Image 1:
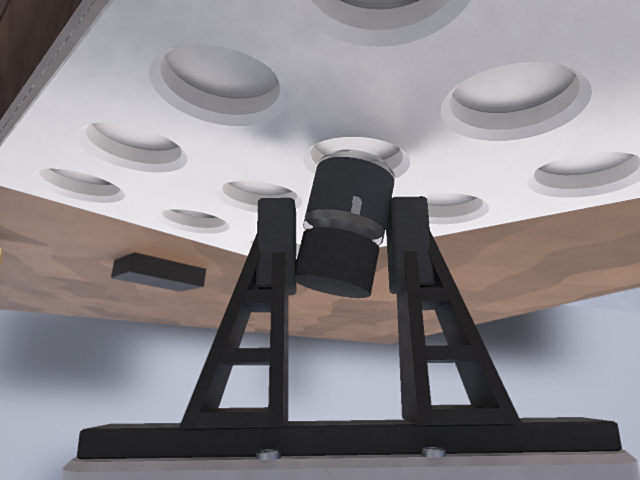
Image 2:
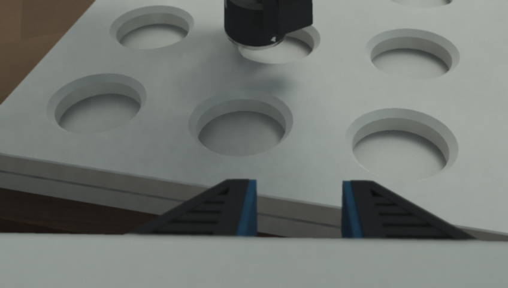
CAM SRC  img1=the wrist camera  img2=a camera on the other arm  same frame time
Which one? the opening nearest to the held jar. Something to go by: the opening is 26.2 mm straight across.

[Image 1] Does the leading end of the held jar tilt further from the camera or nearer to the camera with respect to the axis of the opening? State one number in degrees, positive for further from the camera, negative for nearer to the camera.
+0.5
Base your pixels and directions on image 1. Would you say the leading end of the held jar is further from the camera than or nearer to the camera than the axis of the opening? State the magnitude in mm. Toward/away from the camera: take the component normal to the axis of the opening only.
8 mm nearer
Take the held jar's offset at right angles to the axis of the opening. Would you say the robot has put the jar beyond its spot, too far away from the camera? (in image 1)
No
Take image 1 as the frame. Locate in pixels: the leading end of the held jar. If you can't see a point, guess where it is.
x=357, y=165
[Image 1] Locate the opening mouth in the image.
x=356, y=163
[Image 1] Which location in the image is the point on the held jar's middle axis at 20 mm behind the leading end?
x=342, y=235
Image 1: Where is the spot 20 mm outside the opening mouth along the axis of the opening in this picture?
x=352, y=230
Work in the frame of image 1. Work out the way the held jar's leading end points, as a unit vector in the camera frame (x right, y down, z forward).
[0.22, -0.93, 0.28]
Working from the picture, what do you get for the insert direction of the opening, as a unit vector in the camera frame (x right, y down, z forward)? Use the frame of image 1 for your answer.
[0.07, -0.95, 0.29]
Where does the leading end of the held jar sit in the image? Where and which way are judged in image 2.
x=255, y=34
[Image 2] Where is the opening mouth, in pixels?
x=275, y=38
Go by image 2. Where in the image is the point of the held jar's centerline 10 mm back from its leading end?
x=256, y=9
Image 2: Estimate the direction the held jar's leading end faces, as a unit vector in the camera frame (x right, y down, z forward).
[-0.03, 0.66, 0.75]
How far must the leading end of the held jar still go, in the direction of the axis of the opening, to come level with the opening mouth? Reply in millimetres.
4 mm
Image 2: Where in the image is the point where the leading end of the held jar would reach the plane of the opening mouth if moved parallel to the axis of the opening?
x=256, y=45
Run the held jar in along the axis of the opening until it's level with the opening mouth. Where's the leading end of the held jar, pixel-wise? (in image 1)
x=358, y=150
